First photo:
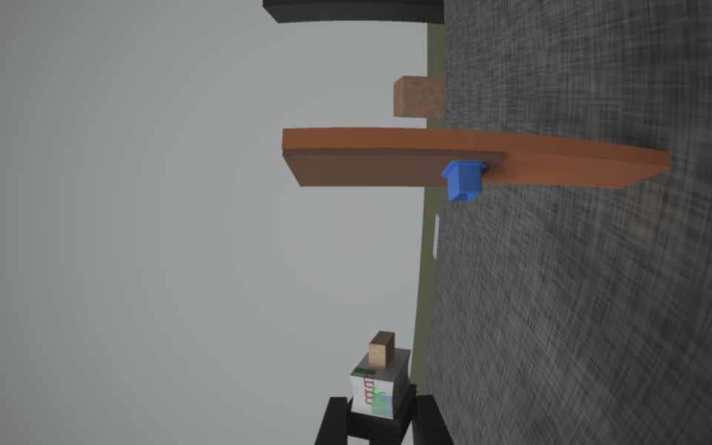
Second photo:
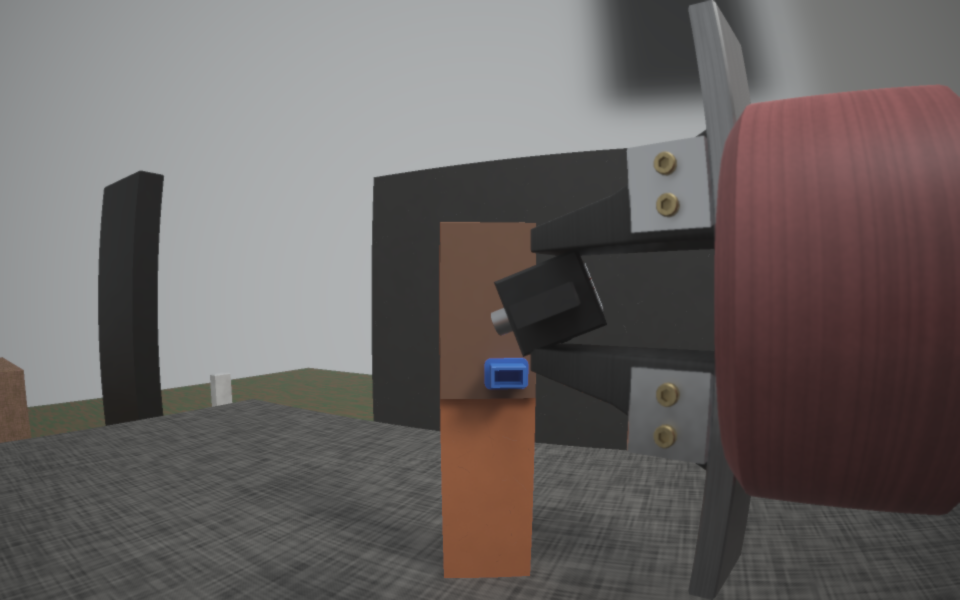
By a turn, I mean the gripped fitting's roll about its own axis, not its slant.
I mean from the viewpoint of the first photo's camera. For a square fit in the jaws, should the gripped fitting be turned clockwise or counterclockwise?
counterclockwise
